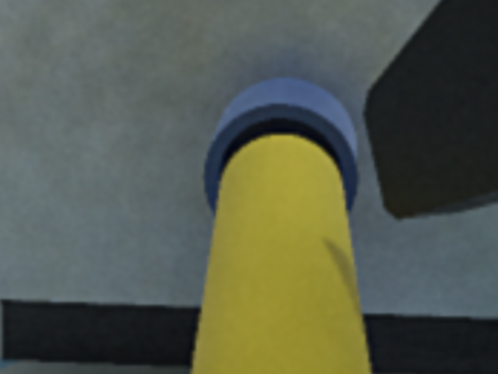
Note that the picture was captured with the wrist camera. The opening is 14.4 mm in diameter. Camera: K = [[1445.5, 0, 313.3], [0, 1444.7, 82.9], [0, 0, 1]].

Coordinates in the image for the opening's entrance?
(280, 179)
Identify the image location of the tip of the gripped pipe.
(281, 194)
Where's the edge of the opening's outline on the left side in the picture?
(218, 170)
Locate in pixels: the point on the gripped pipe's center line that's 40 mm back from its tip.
(281, 329)
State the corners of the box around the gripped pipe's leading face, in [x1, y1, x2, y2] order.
[219, 135, 342, 253]
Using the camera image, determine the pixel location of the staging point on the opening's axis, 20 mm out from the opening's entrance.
(272, 232)
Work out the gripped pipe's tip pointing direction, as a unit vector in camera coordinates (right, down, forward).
[-0.02, -0.20, 0.98]
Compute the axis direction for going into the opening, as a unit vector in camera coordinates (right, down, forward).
[0.02, -0.20, 0.98]
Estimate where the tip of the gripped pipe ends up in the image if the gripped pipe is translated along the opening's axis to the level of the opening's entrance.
(283, 178)
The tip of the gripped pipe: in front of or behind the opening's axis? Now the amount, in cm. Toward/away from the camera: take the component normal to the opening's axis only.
In front, 0.01 cm
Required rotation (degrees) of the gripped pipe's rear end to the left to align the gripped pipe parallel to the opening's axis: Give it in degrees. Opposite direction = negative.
+2
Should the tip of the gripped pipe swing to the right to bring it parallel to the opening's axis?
Yes
